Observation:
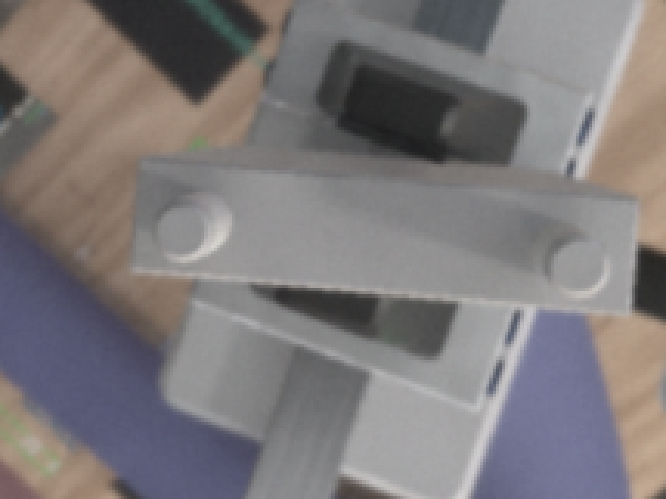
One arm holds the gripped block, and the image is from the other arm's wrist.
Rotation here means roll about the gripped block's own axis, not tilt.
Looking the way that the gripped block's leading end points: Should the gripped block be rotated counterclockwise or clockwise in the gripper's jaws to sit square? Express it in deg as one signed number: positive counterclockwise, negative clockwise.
+15

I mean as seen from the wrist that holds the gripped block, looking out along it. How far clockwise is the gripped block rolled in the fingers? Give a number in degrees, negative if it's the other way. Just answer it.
+15

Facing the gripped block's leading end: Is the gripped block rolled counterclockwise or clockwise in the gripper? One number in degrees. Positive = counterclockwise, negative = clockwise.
+15

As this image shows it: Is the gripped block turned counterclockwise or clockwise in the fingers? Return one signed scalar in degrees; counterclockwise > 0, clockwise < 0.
+15
